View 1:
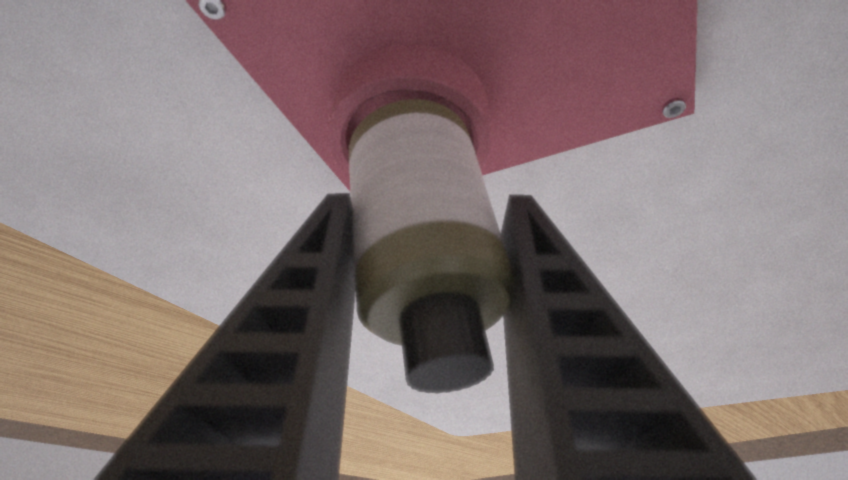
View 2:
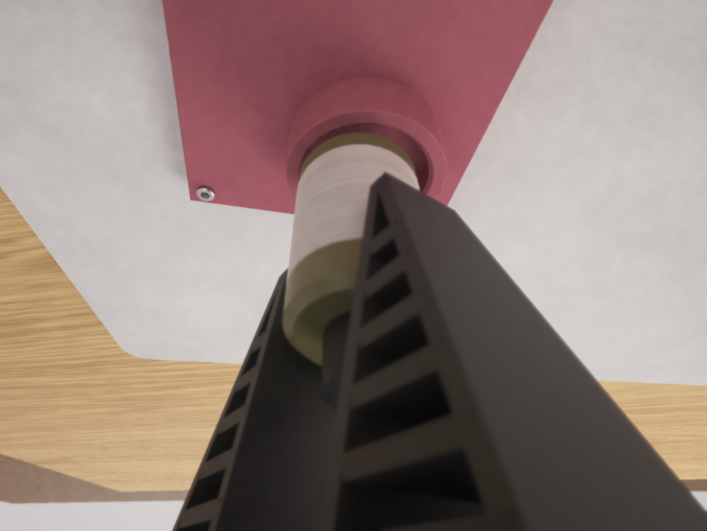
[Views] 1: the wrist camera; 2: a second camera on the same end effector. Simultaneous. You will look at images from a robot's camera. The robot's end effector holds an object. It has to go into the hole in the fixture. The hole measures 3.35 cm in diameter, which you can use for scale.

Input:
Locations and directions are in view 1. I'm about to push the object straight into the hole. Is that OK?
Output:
Not yet. Tilt the object's back end 8° left and 4° away from the camera, pivoting on its leading end. Shift the object 3 mm away from the camera. Then slide it straight in.
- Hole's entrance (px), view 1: [409, 147]
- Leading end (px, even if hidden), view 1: [409, 147]
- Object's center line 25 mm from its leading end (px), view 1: [422, 220]
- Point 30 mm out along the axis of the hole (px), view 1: [405, 240]
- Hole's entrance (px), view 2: [365, 179]
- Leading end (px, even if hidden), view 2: [357, 181]
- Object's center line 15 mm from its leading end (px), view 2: [359, 218]
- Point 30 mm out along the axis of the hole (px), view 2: [366, 271]
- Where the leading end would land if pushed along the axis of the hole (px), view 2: [357, 174]
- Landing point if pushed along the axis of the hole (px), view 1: [409, 139]
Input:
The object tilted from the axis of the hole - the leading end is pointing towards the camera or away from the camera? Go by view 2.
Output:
Away
